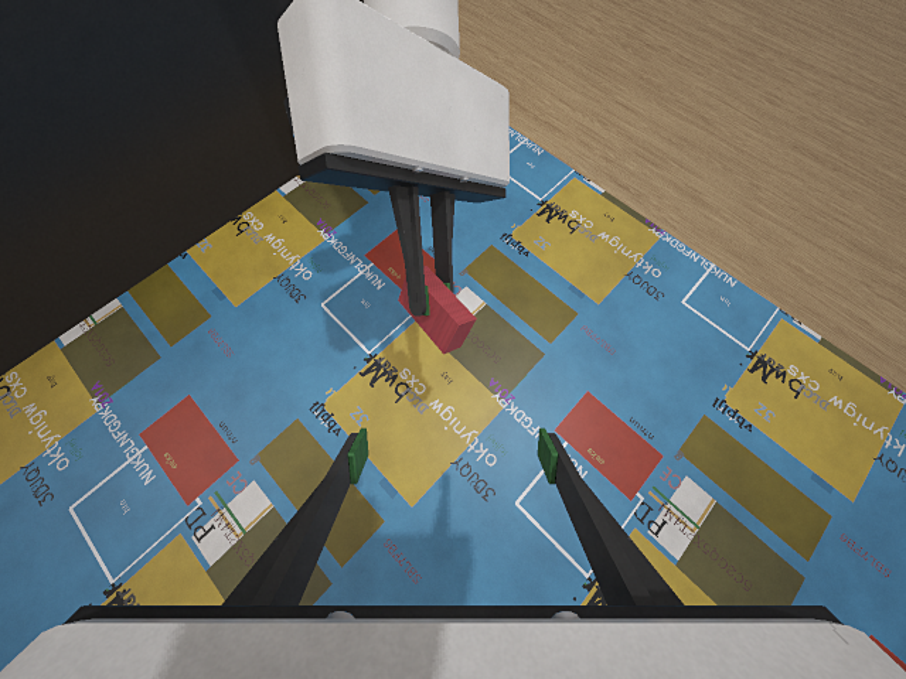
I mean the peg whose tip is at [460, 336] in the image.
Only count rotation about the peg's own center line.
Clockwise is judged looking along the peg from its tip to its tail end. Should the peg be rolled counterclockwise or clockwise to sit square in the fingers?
Clockwise
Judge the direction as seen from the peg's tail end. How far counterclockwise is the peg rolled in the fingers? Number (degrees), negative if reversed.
-6
